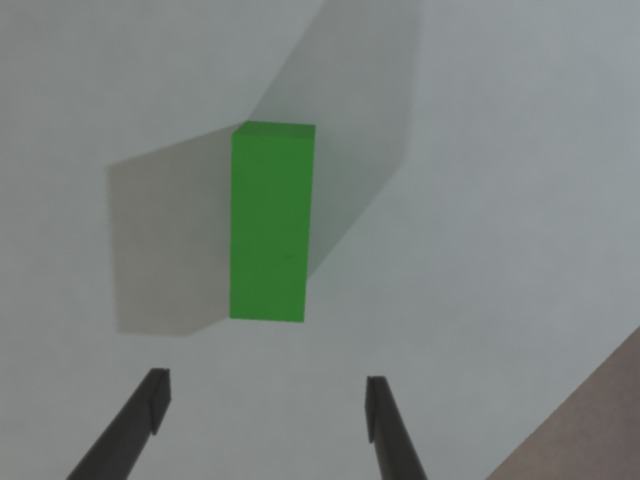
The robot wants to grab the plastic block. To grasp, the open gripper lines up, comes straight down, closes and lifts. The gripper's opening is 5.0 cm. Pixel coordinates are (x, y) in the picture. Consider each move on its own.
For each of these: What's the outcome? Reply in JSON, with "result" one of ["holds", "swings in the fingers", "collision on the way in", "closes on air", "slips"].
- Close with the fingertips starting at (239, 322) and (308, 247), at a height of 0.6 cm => {"result": "collision on the way in"}
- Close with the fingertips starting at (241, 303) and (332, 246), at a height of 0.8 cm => {"result": "slips"}
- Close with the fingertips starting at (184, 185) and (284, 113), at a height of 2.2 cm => {"result": "slips"}
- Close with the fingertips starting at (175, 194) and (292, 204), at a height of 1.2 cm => {"result": "collision on the way in"}
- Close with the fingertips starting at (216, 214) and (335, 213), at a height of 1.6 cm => {"result": "holds"}
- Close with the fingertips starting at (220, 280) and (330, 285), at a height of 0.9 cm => {"result": "holds"}
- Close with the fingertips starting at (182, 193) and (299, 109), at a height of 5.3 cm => {"result": "closes on air"}
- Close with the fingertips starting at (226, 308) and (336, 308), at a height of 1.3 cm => {"result": "closes on air"}
